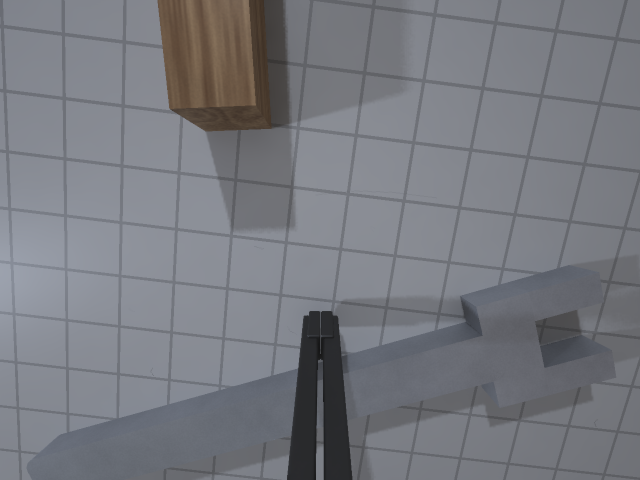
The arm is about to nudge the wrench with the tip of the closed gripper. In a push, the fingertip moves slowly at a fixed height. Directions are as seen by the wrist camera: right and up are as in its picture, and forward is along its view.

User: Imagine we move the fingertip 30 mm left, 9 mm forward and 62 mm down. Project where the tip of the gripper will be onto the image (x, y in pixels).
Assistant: (263, 435)

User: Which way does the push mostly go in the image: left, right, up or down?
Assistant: down

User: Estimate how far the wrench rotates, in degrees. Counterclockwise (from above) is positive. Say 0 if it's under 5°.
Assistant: 13

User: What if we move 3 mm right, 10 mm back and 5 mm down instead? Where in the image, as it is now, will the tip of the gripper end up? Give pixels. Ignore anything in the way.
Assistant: (326, 339)

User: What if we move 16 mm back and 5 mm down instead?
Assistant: (320, 346)
